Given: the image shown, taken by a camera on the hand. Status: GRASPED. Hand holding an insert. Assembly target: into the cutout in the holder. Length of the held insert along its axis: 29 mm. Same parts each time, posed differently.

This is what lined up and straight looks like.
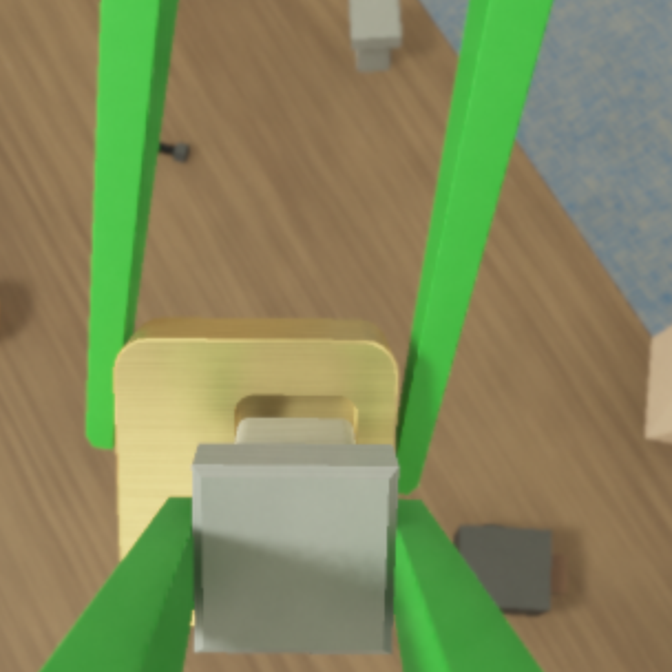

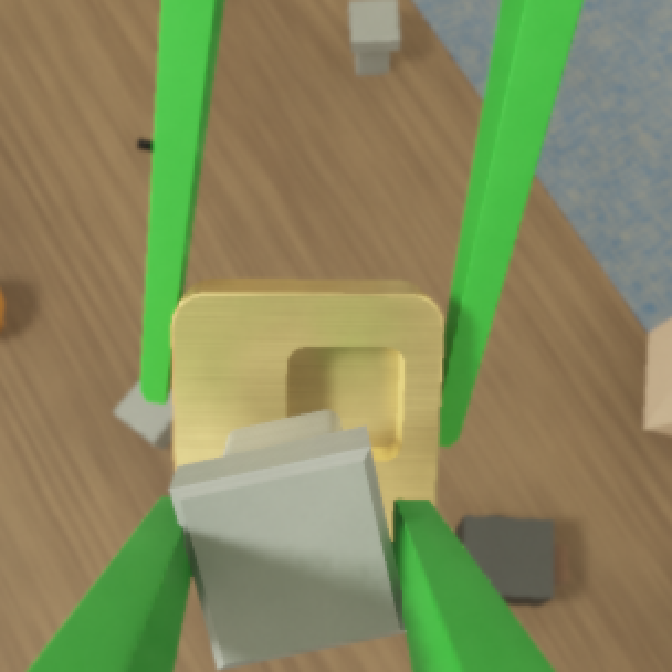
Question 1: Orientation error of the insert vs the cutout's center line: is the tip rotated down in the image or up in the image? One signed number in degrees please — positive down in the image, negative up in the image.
-1
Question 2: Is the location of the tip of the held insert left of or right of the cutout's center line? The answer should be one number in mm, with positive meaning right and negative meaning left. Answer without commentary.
-7.3
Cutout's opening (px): (345, 405)
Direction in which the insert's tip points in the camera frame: [0.02, -0.27, 0.96]

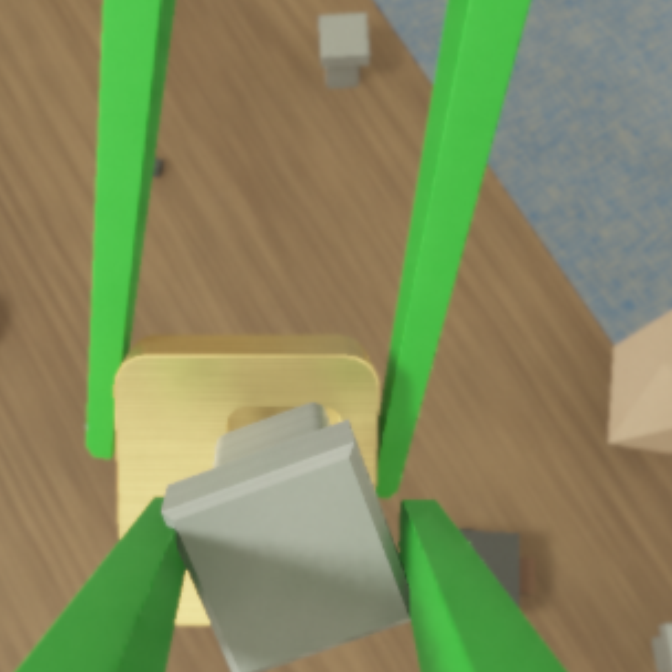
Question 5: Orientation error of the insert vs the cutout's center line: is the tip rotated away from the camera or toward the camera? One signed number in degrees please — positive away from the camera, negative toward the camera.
-2
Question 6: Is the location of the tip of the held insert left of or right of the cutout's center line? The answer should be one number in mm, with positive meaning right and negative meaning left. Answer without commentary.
0.3
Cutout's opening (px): (284, 462)
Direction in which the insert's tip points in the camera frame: [-0.01, -0.30, 0.95]
